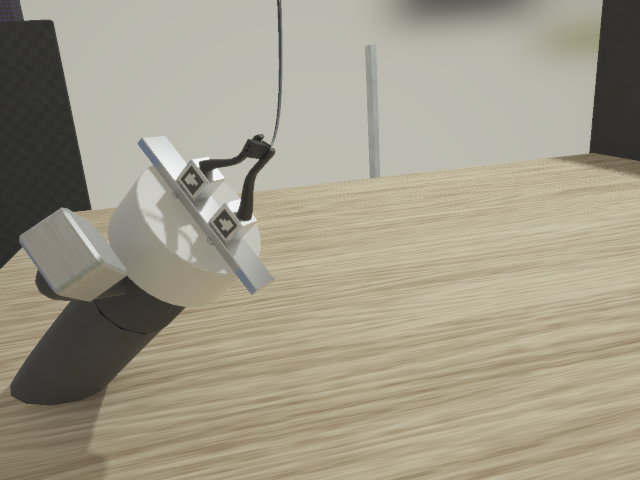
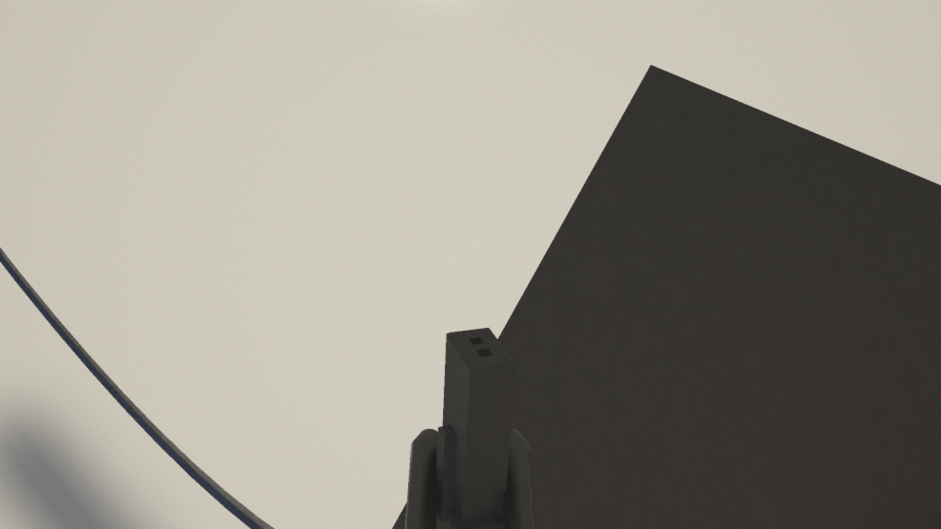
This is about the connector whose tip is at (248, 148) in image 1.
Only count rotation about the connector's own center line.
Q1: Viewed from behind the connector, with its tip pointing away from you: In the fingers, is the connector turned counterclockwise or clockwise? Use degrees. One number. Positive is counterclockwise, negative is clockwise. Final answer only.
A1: -19
